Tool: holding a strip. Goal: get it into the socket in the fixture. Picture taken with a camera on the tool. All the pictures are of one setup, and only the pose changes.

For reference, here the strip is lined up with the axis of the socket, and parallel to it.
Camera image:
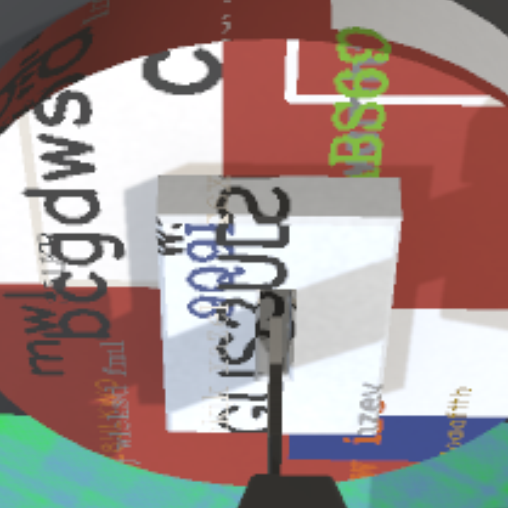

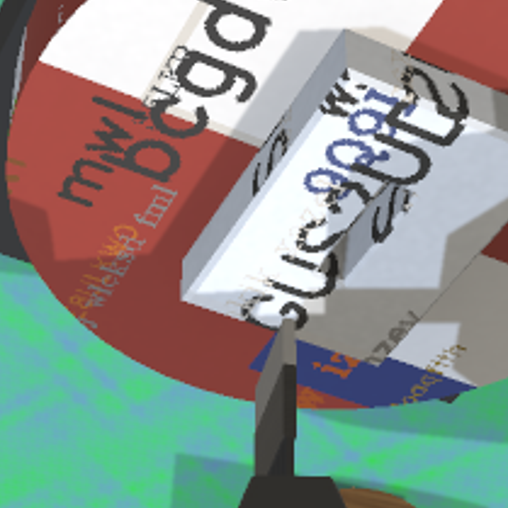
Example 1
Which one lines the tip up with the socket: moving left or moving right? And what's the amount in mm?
right, 6.4 mm
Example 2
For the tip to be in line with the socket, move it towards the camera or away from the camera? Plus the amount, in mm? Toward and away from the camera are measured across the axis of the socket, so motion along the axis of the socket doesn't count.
towards, 8.6 mm
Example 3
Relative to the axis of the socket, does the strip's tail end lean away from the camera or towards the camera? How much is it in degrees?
0 degrees
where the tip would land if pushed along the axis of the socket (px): x=274, y=326
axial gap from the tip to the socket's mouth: 2.6 mm

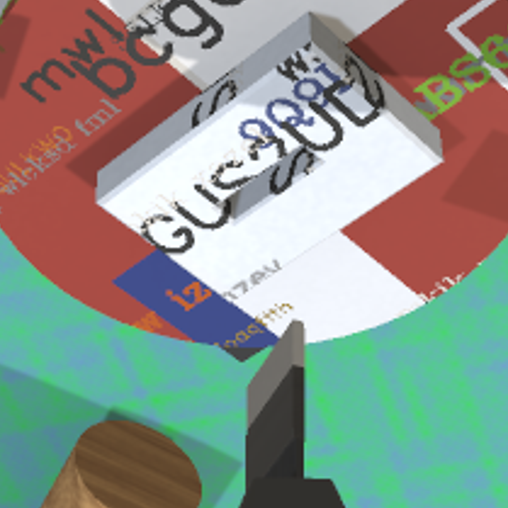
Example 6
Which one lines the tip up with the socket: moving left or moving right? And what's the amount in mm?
left, 0.2 mm
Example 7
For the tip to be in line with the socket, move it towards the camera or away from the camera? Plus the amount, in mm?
away, 3.9 mm
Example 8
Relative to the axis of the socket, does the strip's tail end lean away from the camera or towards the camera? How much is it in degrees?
away, 3 degrees
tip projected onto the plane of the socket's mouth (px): x=268, y=147
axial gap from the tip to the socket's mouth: 21.9 mm

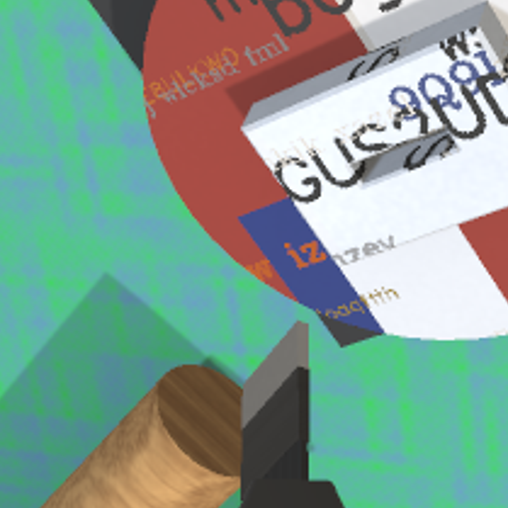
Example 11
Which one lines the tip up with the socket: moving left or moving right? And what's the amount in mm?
right, 3.5 mm
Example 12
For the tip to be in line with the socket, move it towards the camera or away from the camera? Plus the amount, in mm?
away, 2.8 mm
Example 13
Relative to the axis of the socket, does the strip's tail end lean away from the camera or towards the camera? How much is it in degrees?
away, 3 degrees
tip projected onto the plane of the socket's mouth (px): x=372, y=116
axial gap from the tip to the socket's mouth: 29.7 mm

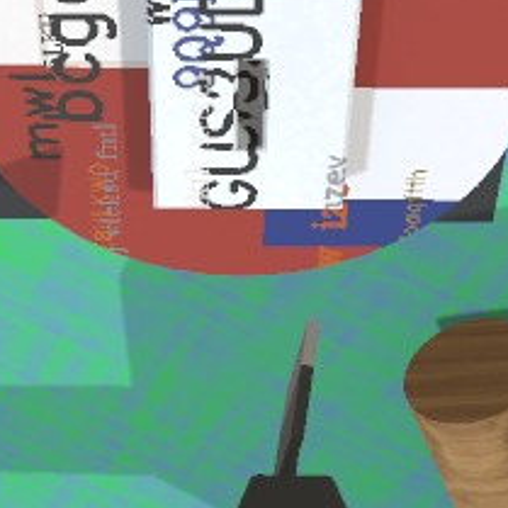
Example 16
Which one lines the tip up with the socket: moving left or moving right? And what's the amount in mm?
left, 3.5 mm
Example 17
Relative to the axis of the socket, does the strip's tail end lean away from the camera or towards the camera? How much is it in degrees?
towards, 1 degree
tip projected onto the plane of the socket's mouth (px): x=295, y=107
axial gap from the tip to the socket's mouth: 25.5 mm

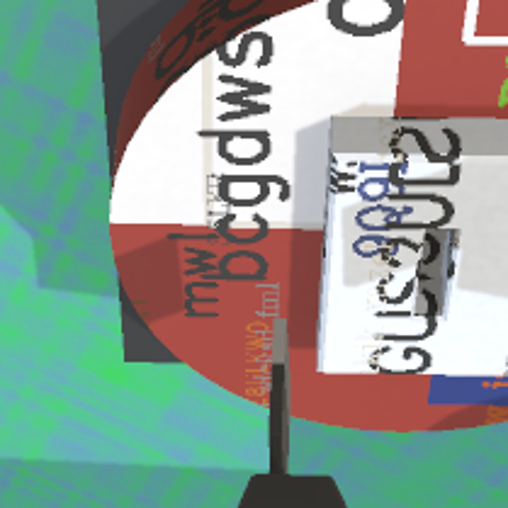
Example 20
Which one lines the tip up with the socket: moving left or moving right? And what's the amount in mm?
right, 10.8 mm
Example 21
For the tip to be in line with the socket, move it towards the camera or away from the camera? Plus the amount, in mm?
away, 1.1 mm
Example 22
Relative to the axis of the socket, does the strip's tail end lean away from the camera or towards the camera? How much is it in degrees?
0 degrees
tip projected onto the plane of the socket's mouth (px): x=283, y=271
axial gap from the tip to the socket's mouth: 8.0 mm

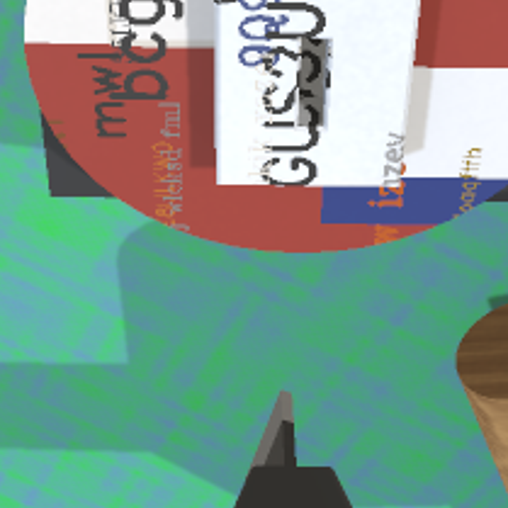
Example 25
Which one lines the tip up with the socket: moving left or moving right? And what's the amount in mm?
right, 3.5 mm
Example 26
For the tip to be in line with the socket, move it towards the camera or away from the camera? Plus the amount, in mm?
towards, 6.1 mm
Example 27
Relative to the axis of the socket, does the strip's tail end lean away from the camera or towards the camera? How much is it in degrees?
towards, 20 degrees
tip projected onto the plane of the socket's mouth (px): x=270, y=142
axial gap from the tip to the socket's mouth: 30.9 mm

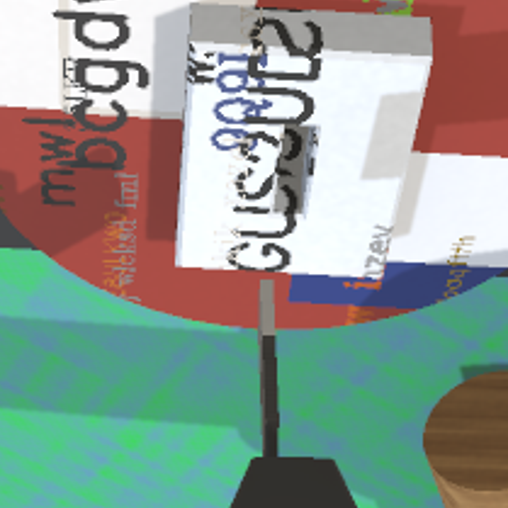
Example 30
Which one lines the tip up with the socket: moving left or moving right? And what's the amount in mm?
right, 1.9 mm
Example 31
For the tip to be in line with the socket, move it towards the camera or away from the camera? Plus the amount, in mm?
away, 0.3 mm
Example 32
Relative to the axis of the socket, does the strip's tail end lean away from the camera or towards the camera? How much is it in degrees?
away, 10 degrees
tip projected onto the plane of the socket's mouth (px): x=266, y=170
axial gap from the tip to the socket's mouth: 12.3 mm
